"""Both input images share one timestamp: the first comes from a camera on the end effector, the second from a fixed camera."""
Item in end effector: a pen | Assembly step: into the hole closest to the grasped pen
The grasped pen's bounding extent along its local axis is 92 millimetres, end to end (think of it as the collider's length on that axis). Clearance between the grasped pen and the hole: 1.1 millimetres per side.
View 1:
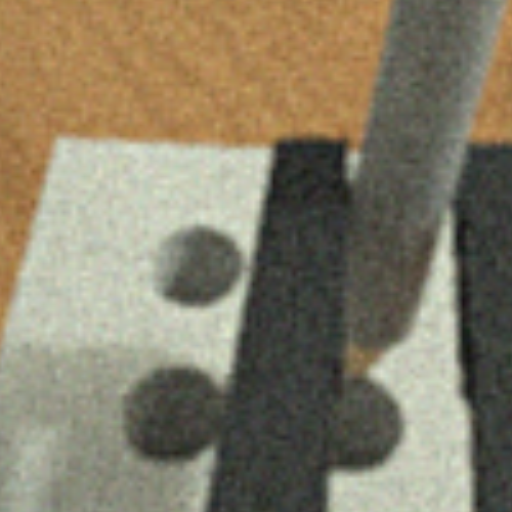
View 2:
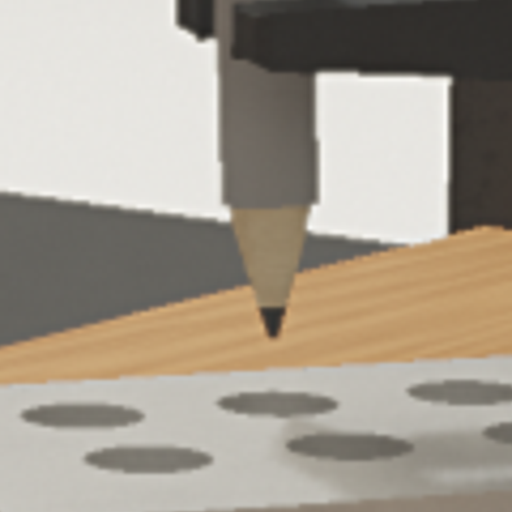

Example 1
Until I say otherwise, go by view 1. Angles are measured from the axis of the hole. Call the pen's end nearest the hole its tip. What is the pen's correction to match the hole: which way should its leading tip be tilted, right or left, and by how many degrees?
Right, 6.1 degrees
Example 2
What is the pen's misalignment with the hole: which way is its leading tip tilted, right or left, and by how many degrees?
Left, 6.1 degrees
